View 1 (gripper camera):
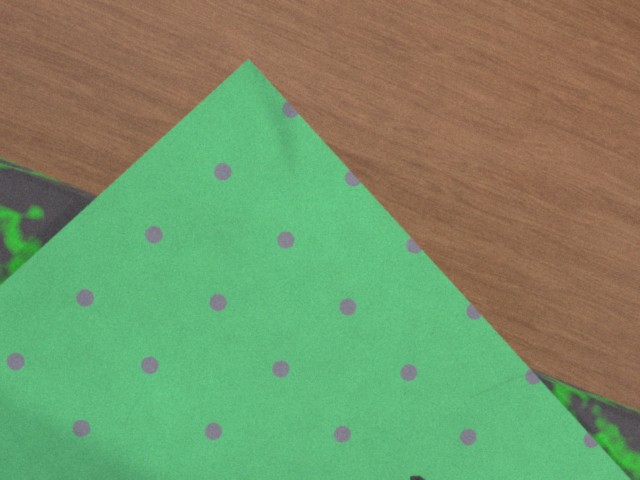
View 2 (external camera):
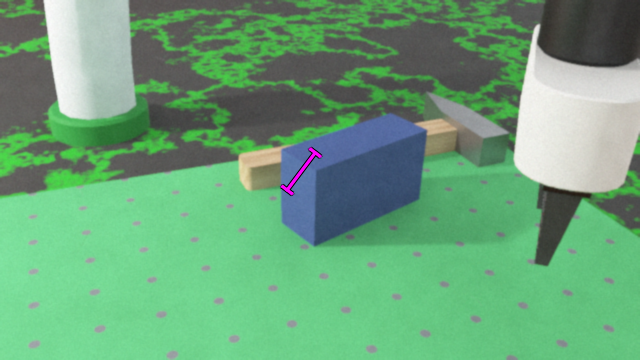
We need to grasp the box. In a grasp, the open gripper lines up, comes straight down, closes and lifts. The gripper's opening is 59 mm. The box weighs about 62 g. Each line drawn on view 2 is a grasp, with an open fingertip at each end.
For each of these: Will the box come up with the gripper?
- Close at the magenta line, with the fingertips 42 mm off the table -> No.
